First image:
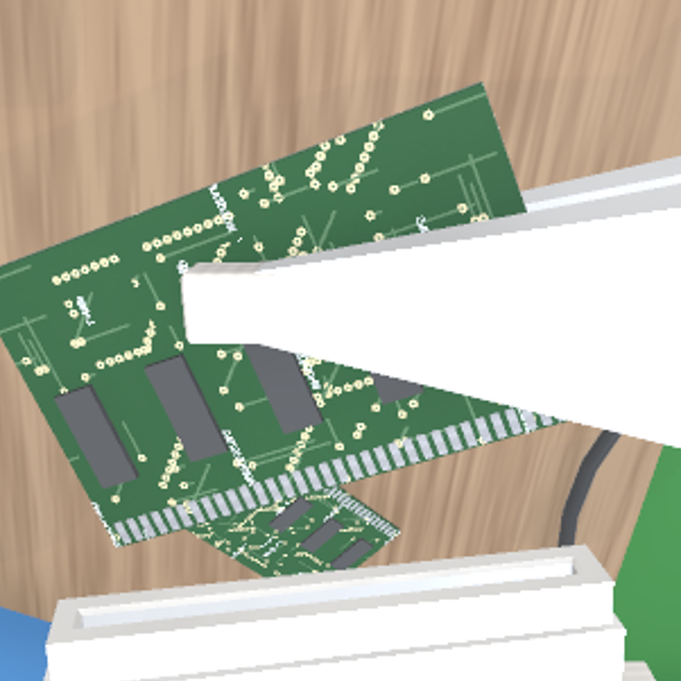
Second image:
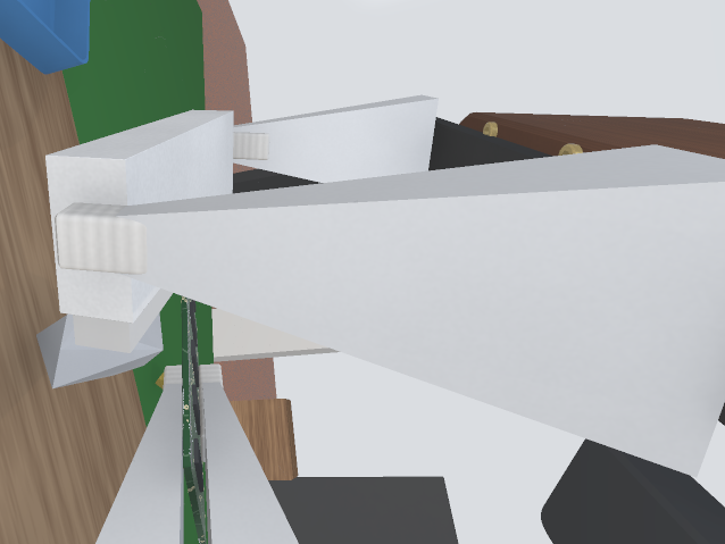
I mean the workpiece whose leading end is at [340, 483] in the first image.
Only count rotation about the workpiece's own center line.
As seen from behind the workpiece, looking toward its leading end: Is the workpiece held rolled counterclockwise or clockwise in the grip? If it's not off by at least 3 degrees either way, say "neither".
neither
